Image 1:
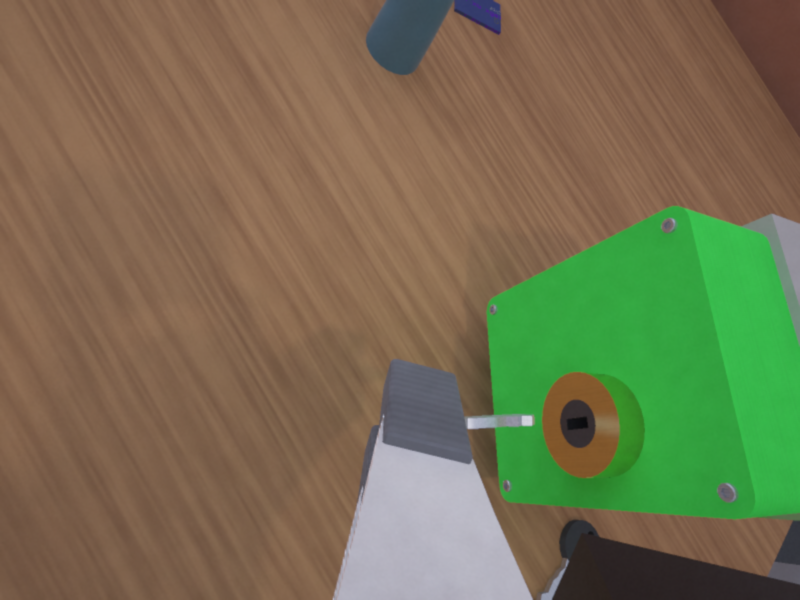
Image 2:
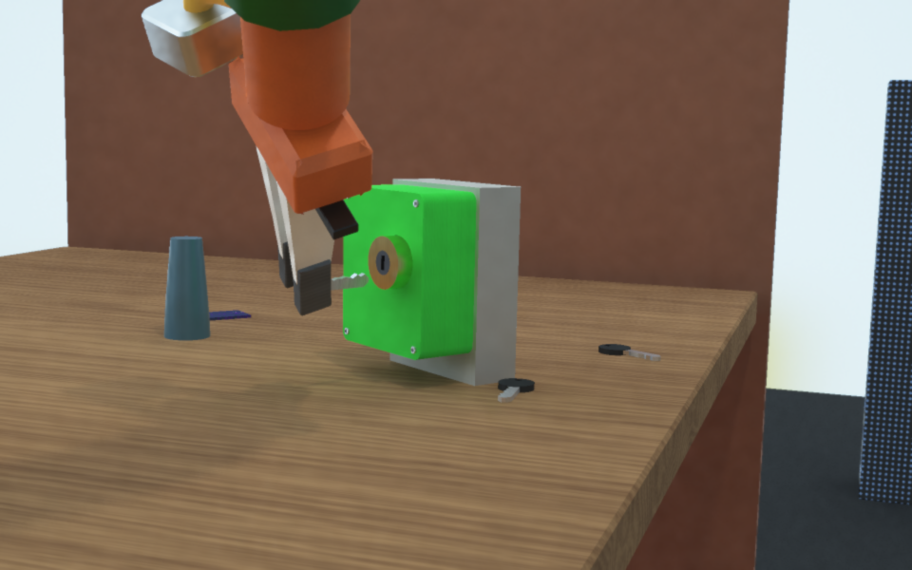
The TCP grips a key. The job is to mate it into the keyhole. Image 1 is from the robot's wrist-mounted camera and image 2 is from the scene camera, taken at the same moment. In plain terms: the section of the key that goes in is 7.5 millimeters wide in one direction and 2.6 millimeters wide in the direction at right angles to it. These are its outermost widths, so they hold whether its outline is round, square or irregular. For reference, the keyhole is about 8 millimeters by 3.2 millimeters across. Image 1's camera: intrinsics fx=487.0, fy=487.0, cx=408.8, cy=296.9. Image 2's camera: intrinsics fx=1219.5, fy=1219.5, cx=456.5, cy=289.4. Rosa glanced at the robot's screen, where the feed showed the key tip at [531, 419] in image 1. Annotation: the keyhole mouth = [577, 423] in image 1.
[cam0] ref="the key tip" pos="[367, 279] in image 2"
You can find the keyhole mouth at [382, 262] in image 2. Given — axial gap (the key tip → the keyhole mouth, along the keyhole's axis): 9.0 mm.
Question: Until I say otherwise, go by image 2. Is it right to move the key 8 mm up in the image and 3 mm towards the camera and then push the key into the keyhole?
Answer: No. Tilt the key's rear end 4° away from the camera, pivoting on its leading end. Turn it 10° counterclockwise, as seen from its rear end. Then make that move, and guide it straight in.
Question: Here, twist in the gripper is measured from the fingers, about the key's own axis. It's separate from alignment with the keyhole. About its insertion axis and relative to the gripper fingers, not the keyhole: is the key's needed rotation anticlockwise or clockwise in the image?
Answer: clockwise
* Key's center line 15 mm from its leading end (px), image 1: [489, 421]
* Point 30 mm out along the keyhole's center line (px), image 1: [490, 420]
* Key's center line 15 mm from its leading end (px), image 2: [344, 281]
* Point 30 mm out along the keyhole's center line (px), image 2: [335, 266]
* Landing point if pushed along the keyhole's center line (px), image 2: [380, 278]
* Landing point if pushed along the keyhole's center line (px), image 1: [555, 420]
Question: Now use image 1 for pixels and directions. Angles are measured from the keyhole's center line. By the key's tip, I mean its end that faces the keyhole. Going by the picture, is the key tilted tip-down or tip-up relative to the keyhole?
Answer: tip-up
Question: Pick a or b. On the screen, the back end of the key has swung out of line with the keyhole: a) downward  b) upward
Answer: a
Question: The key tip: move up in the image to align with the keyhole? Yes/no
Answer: No
